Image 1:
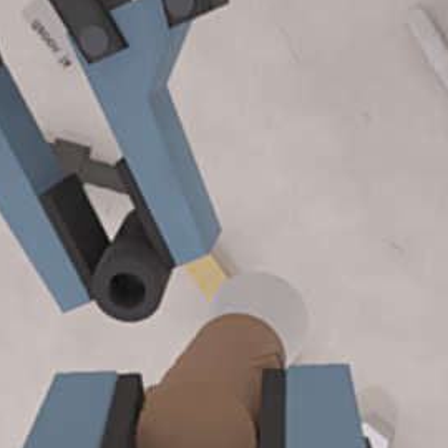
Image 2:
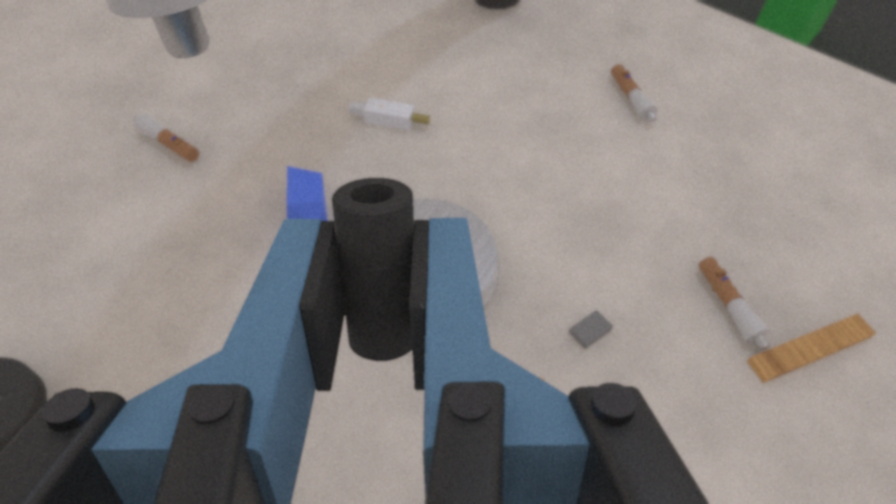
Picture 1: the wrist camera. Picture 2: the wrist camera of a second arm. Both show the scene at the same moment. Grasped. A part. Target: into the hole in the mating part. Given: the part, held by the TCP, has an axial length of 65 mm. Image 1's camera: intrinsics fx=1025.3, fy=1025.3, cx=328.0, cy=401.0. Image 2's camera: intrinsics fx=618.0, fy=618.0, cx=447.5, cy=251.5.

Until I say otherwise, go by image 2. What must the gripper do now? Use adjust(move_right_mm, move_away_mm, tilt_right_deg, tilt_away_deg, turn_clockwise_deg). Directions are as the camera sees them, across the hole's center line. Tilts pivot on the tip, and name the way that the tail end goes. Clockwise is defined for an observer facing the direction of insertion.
adjust(22.5, -11.2, 8, 12, 0)
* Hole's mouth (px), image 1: (126, 290)
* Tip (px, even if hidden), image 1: (262, 313)
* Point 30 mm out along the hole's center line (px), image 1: (89, 371)
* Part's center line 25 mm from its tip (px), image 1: (244, 347)
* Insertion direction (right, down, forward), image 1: [0.01, -0.49, 0.87]
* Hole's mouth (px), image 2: (372, 193)
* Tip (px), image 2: (190, 49)
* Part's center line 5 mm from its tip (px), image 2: (176, 14)
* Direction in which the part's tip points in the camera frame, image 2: [0.08, 0.70, 0.71]
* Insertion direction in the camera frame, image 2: [0.01, 0.85, 0.53]
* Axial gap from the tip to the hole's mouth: 20 mm
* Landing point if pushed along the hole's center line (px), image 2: (219, 180)
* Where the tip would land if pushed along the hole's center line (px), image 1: (269, 264)
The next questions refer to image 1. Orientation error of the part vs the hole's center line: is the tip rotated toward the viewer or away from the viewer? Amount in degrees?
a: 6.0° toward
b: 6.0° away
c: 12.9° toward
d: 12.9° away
d
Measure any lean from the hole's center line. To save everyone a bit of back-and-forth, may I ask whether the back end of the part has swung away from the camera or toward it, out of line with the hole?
Toward
